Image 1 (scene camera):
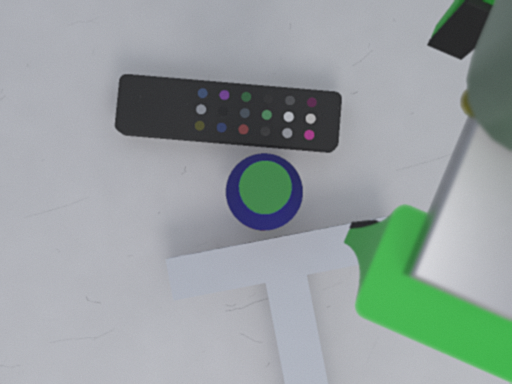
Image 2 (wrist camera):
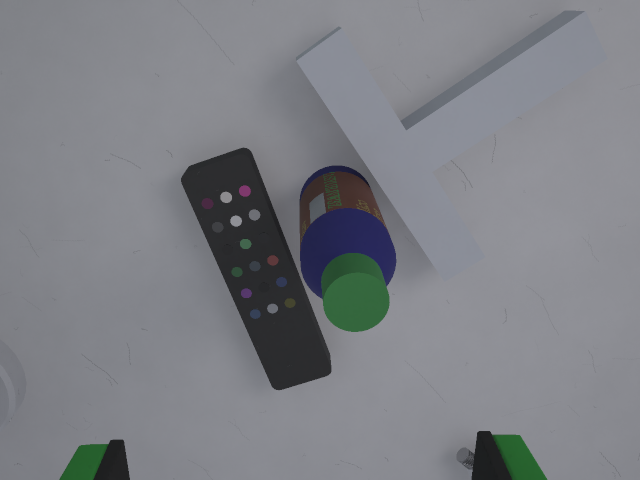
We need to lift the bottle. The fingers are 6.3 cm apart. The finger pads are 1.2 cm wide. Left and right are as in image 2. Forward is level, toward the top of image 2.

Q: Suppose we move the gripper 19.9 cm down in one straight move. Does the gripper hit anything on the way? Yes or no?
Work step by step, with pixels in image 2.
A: Path of the gripper's tip: [302, 461] to [299, 172]
Height above the table: 26.9 cm to 7.1 cm
Nothing is in the way.
Answer: No
